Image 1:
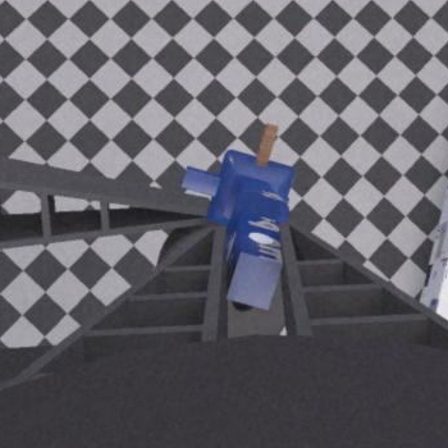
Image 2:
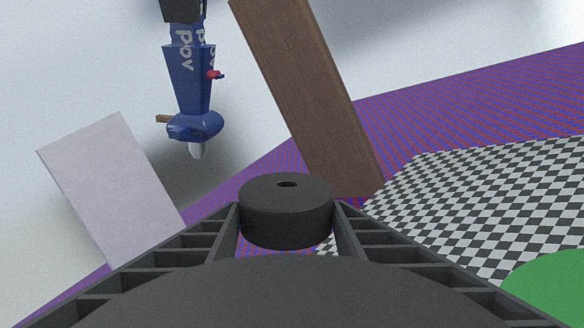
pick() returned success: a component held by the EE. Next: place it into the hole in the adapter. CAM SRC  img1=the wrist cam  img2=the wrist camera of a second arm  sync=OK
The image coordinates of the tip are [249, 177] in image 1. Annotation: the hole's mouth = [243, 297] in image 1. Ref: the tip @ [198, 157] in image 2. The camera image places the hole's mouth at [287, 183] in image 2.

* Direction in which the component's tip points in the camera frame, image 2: [0.01, 0.93, 0.37]
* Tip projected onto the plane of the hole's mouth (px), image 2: [200, 181]
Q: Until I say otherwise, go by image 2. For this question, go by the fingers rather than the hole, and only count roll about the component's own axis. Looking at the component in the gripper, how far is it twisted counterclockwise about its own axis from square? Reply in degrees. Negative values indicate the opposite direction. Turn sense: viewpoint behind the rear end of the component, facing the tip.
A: -19
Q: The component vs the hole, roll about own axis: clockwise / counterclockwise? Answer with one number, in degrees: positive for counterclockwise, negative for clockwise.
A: -19
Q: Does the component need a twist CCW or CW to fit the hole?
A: It needs a 19° twist CCW.
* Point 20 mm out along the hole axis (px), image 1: [243, 331]
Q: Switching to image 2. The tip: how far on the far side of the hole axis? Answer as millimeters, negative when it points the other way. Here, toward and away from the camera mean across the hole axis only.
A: +6
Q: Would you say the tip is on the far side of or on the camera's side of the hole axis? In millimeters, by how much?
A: Far side, 6 mm
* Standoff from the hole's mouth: 10 mm
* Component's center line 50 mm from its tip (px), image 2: [186, 23]
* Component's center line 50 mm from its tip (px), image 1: [253, 253]
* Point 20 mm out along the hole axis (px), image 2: [286, 135]
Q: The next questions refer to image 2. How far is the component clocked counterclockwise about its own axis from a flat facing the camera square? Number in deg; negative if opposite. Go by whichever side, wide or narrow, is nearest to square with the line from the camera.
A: -31
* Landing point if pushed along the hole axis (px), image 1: [249, 166]
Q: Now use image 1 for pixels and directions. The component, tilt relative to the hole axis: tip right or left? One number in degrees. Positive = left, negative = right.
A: 0
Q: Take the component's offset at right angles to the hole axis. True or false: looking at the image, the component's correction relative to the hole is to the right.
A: False
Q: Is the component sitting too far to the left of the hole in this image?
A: No
